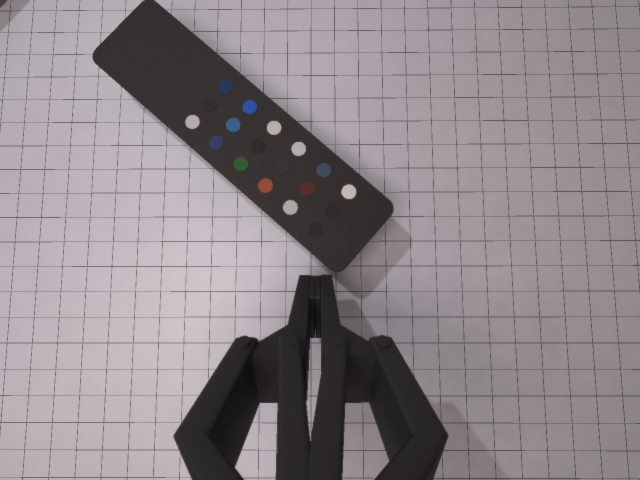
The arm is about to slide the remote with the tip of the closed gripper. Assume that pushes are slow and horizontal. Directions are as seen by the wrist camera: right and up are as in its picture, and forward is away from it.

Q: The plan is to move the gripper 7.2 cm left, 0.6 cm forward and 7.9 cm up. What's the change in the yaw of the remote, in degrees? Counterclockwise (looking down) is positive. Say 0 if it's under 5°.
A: 0

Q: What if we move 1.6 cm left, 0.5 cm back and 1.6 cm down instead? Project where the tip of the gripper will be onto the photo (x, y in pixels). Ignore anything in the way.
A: (282, 331)

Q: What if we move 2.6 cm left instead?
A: (263, 294)
